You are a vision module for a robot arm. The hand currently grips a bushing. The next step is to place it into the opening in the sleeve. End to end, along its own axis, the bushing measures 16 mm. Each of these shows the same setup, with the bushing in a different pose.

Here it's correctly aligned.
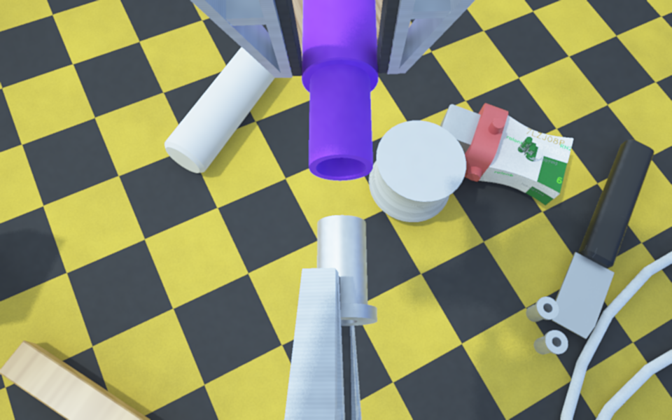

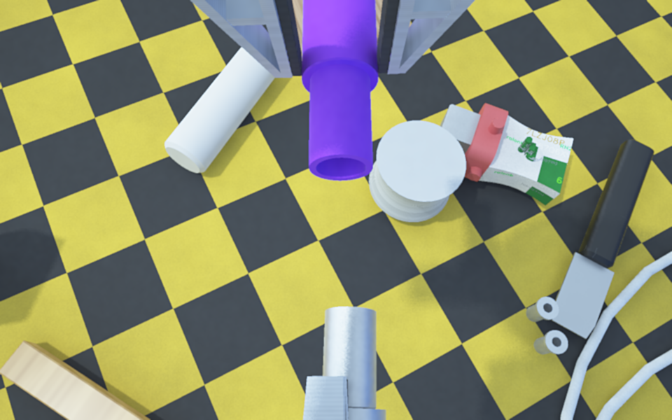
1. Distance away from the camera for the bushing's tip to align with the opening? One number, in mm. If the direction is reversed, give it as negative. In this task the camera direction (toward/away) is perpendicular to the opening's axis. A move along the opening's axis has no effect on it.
0.1
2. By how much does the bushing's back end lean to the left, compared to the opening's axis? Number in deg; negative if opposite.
2
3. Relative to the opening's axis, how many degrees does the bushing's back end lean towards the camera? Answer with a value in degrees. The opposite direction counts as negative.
2

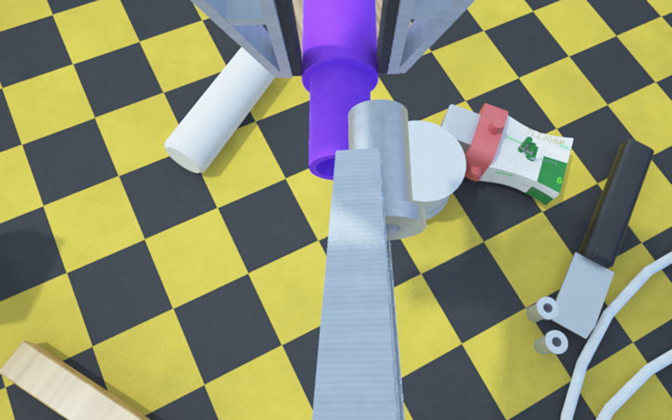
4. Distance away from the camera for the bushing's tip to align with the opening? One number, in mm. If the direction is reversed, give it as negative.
19.8
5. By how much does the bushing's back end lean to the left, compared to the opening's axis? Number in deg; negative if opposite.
0
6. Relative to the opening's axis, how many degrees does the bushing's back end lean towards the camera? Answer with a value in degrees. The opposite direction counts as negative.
-1

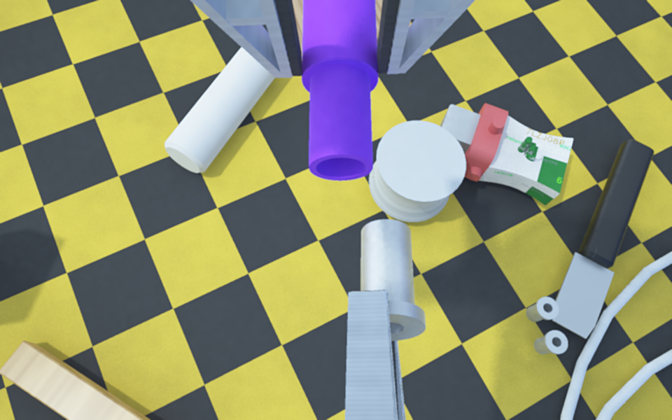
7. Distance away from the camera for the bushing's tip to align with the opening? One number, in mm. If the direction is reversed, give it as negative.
1.1
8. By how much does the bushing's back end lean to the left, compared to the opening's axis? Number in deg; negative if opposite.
2
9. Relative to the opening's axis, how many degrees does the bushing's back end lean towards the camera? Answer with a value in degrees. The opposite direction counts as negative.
14
